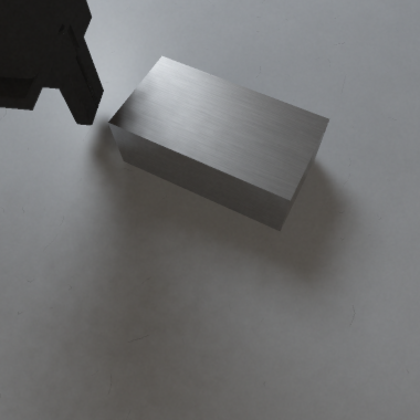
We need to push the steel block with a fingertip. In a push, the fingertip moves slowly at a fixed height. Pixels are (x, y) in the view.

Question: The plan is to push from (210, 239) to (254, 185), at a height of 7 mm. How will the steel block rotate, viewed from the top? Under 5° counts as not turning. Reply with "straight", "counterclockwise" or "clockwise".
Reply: counterclockwise
